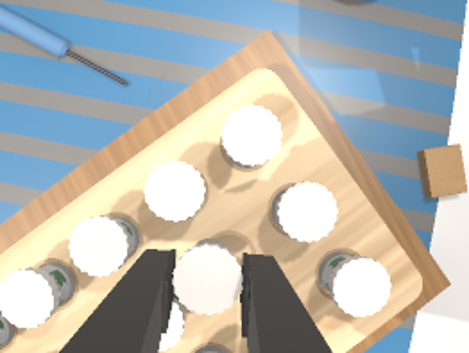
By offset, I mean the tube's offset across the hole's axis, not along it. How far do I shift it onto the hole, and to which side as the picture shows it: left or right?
6.4 mm to the right
